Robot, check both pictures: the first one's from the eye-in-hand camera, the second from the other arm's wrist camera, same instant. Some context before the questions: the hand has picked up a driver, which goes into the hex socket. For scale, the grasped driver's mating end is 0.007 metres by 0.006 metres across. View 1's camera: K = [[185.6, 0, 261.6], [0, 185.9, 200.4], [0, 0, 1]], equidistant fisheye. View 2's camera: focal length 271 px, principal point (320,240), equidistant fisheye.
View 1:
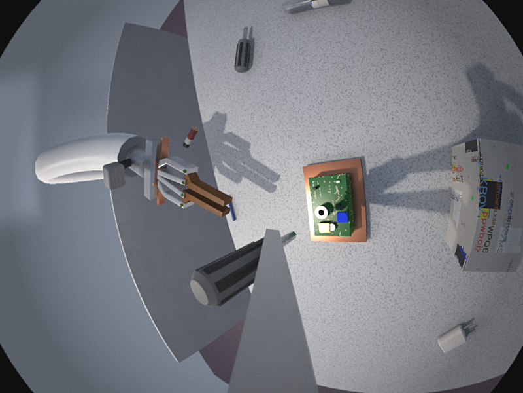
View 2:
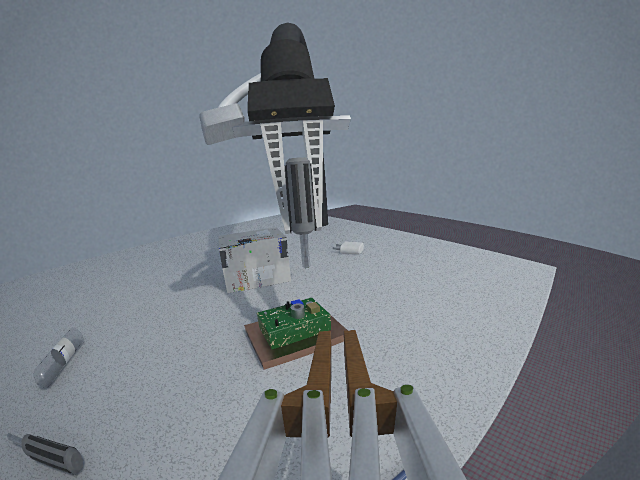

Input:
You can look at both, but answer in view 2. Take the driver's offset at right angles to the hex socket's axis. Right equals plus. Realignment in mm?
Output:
-11.6 mm
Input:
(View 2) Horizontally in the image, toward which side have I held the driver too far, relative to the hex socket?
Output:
The right.
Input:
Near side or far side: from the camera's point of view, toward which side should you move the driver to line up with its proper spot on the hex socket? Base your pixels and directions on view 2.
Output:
Far side
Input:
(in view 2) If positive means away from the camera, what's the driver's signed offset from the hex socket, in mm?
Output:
-5.7 mm
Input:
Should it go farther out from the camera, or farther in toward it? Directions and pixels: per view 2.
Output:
Farther out from the camera, 5.7 mm.
